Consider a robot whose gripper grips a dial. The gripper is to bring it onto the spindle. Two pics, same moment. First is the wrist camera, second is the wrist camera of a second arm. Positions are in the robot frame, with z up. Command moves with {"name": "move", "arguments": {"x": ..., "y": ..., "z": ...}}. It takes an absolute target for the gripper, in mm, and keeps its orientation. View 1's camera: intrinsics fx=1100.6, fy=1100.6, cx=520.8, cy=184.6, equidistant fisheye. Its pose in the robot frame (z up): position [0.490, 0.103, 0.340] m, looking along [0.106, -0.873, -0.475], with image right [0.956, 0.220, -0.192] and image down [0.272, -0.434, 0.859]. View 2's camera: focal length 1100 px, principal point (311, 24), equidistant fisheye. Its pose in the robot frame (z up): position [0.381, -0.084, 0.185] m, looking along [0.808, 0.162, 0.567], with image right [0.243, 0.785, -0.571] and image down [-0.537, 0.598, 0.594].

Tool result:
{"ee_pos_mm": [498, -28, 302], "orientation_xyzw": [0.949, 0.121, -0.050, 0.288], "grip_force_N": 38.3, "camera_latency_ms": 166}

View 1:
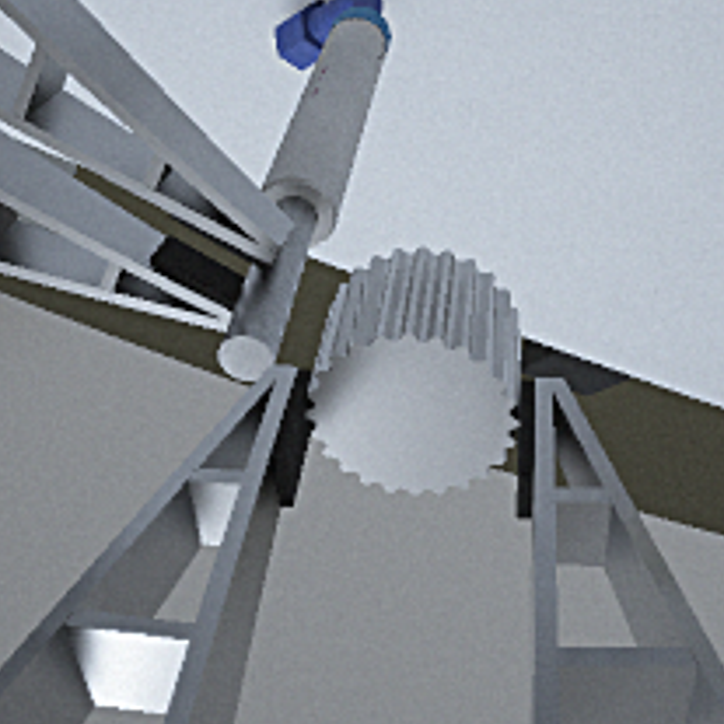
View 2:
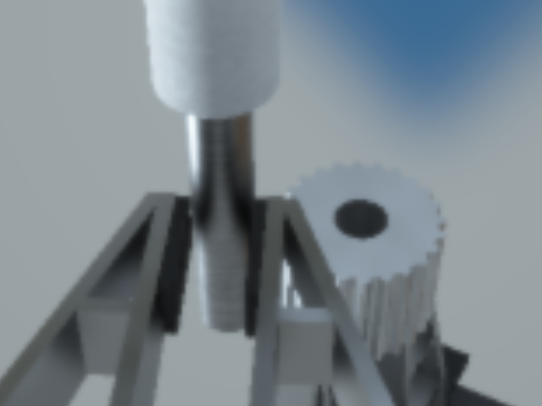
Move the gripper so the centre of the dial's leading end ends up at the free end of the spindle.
{"name": "move", "arguments": {"x": 475, "y": -39, "z": 310}}
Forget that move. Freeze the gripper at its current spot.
{"name": "move", "arguments": {"x": 498, "y": -28, "z": 302}}
